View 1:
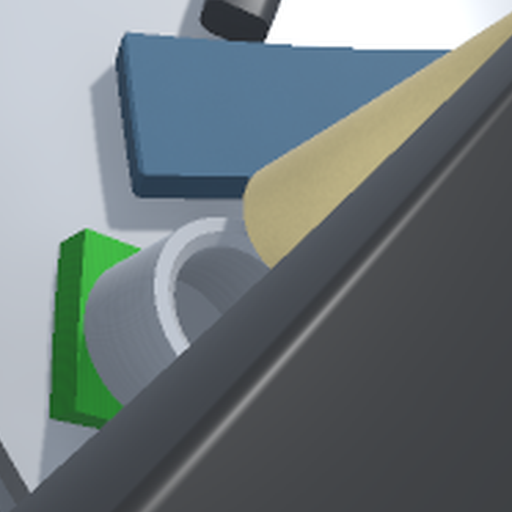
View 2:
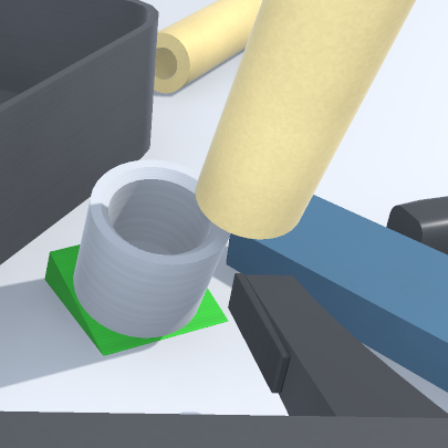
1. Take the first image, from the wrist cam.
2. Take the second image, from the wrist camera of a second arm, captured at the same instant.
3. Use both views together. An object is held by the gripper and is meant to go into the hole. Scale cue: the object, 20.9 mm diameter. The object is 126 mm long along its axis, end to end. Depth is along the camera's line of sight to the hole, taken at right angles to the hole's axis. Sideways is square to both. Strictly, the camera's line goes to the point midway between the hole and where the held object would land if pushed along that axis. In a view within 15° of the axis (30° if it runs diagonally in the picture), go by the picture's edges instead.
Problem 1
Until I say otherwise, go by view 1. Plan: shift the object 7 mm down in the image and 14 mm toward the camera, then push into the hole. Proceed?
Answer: Yes. It's already straight, so go ahead.
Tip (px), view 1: (302, 227)
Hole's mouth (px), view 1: (244, 311)
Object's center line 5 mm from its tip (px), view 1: (320, 217)
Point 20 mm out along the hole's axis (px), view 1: (320, 276)
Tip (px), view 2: (248, 199)
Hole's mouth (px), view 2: (161, 209)
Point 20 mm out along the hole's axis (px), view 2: (186, 133)
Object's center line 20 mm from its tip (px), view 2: (283, 119)
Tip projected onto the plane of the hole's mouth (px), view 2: (239, 218)
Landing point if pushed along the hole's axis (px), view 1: (282, 237)
